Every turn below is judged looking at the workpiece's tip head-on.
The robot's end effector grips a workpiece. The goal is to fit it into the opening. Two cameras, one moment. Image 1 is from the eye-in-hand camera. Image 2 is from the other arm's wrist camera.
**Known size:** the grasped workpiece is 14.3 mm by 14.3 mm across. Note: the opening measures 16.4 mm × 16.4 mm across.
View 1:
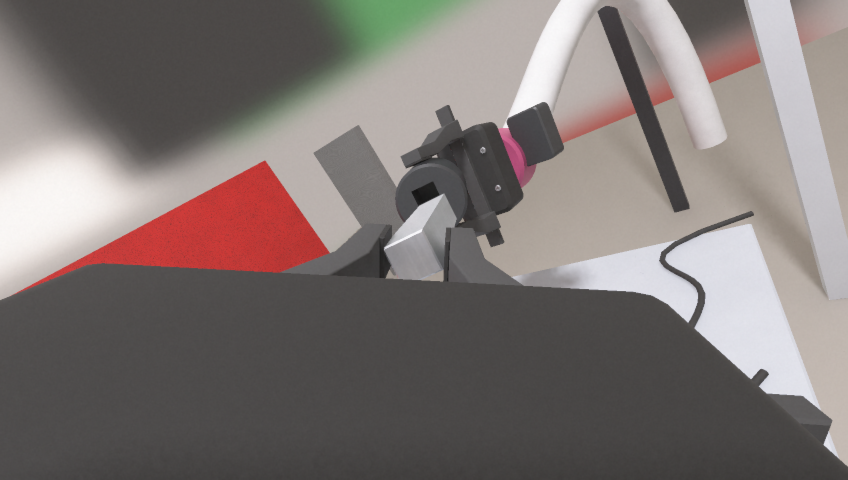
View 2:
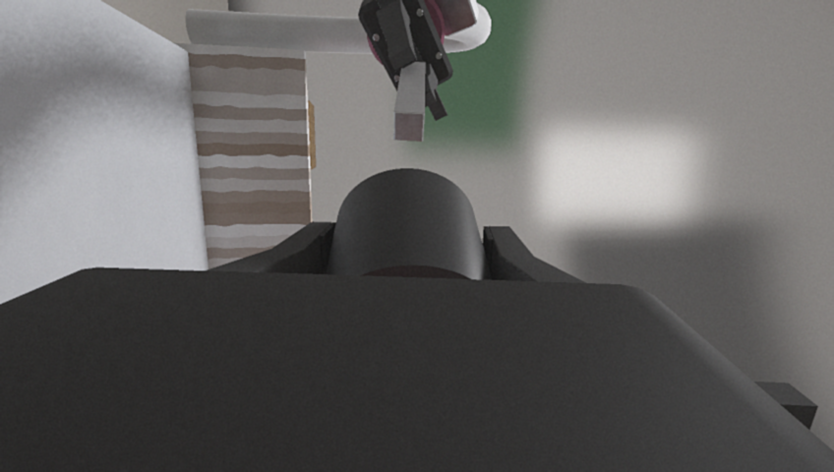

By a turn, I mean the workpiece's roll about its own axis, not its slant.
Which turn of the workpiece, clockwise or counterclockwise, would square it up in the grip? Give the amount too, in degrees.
Counterclockwise, 29°
